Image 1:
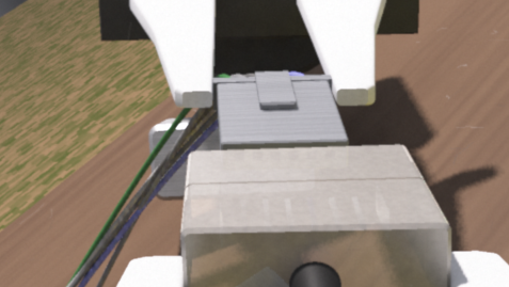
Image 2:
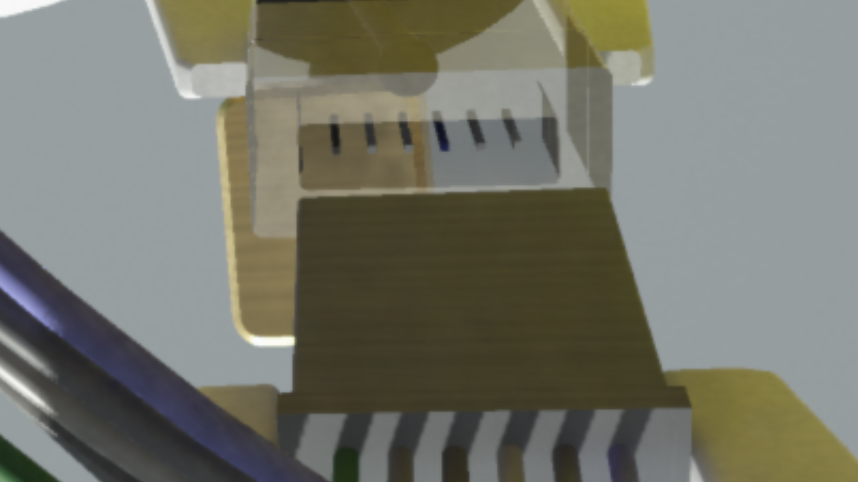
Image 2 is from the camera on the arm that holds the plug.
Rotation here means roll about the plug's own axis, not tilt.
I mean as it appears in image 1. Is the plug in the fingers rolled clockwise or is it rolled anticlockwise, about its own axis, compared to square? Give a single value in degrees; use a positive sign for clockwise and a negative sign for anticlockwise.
0

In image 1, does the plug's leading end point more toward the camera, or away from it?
toward

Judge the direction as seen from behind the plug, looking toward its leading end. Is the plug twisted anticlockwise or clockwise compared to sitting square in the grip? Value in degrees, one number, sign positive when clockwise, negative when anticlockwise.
0

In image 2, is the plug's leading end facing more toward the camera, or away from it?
away
